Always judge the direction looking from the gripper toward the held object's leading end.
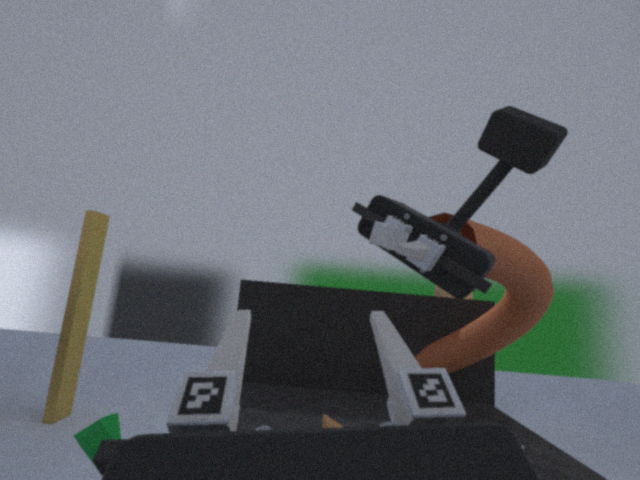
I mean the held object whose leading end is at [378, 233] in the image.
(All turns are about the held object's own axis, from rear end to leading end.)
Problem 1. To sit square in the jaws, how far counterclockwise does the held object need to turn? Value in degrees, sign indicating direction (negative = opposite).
+16
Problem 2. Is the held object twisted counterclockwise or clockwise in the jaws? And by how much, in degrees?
clockwise, 16 degrees
